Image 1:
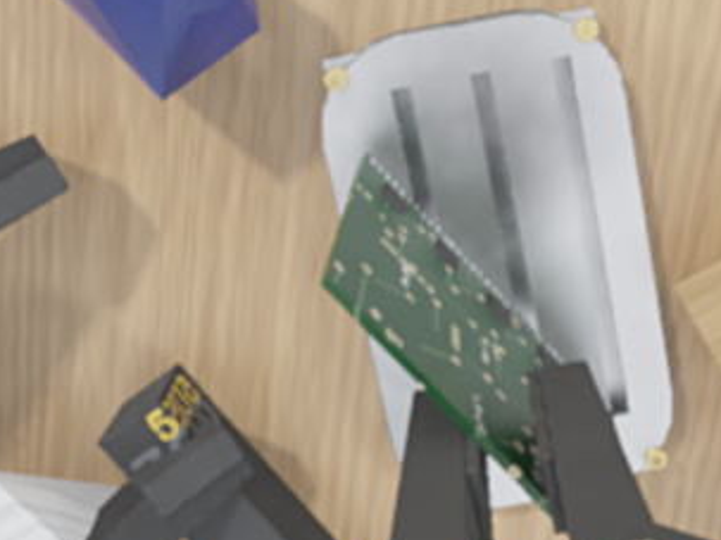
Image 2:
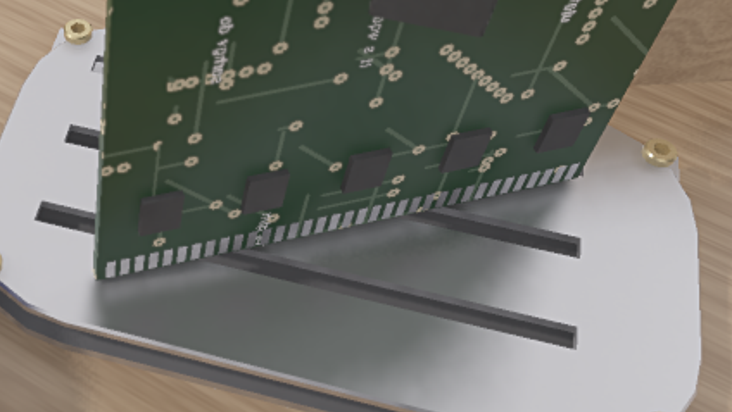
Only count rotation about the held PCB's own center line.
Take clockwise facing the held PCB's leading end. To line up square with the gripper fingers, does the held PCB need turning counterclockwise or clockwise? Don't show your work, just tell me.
counterclockwise
